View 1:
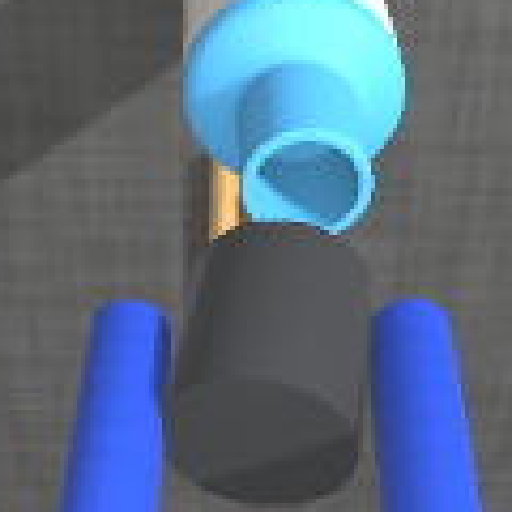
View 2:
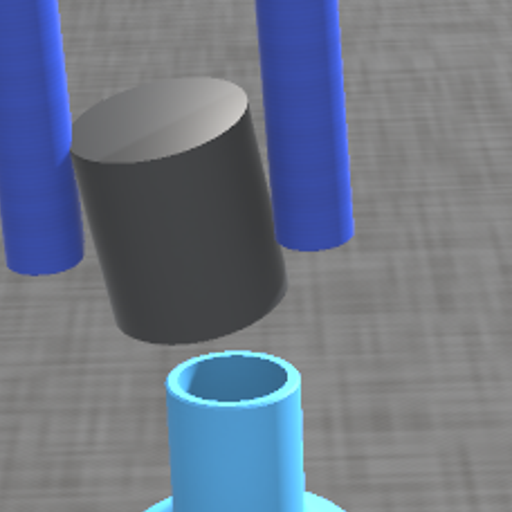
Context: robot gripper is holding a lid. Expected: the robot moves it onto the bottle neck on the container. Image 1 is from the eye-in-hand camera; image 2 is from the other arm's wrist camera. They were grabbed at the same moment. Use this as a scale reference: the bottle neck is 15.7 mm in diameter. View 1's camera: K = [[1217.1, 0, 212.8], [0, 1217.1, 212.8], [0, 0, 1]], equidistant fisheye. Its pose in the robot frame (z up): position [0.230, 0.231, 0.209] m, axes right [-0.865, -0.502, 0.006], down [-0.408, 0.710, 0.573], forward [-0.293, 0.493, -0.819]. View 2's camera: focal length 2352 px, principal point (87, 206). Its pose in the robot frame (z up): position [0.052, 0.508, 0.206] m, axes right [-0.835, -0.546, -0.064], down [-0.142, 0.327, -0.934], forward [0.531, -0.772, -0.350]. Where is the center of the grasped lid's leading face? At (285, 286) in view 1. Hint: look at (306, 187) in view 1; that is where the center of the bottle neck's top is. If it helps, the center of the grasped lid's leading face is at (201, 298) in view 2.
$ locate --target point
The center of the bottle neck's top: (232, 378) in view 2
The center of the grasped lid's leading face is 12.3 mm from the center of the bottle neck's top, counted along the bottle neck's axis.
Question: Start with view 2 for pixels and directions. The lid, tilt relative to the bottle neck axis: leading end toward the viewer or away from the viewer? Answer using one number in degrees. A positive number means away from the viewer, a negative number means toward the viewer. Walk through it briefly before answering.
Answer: If it were straight, the lid would be seen about 67° from end-on
It's seen about 62° from end-on
Its back end leans 67 - 62 = 5° toward the viewer, so its leading end points away from the viewer
Answer: 5

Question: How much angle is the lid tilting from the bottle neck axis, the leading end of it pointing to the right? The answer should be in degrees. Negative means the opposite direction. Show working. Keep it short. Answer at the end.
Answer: Leading end at (201, 298)
20 mm back along its center line: (162, 142)
If it were straight, that would be at (192, 131)
The difference has a component of 31.0 px to the left
At about 9.13 px/mm, that's 31.0 / 9.13 = 3.4 mm
Its back end leans asin(3.4 / 20) = 10° that way, so its leading end points to the right
Answer: 10

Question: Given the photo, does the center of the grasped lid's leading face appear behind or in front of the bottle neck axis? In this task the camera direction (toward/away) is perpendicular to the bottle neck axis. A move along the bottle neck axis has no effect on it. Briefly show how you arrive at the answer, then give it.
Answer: View 2: leading end at (201, 298), bottle neck at (232, 378)
View 1: leading end at (285, 286), bottle neck at (306, 187)
Let g be the gap along the axis, d the offset away from view 2's camera, and s the offset to the right in view 2
s ≈ -3.1 mm
In view 2 it looks 9.1 mm out along the axis: 0.91 g + 0.42 d = 9.1
In view 1 it looks 10.6 mm out along the axis: 0.56 g - 0.82 d + 0.1 s = 10.6
Solving: g = 12.3 mm, d = -4.9 mm
Answer: In front
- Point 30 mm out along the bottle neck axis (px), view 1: (327, 358)
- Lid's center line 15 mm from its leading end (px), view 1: (267, 386)
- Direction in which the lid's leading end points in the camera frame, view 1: [0.16, -0.65, 0.74]
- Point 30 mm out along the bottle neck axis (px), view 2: (221, 134)
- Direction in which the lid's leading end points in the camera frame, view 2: [0.24, 0.87, 0.43]
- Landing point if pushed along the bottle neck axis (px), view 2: (206, 397)
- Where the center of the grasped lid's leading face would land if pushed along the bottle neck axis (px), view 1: (279, 222)
